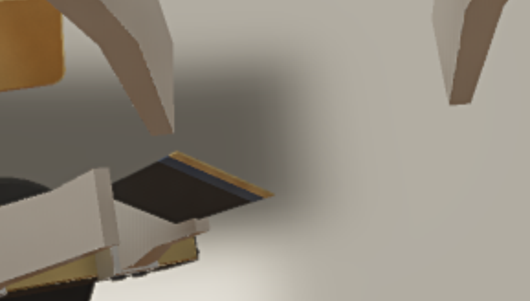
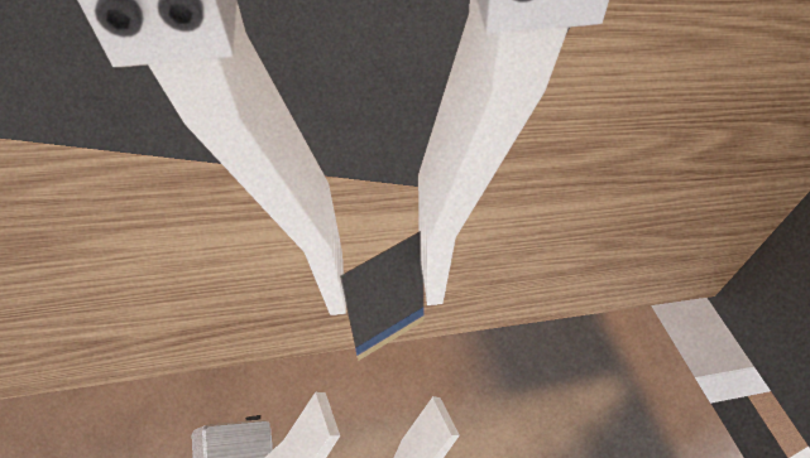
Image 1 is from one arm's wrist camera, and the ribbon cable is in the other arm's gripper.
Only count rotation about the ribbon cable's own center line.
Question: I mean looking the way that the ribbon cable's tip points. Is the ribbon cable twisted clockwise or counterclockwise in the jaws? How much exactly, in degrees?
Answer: 28 degrees counterclockwise
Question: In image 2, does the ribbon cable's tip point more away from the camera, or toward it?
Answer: Away
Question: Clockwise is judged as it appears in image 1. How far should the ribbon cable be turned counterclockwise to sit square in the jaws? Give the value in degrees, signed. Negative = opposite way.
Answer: 28
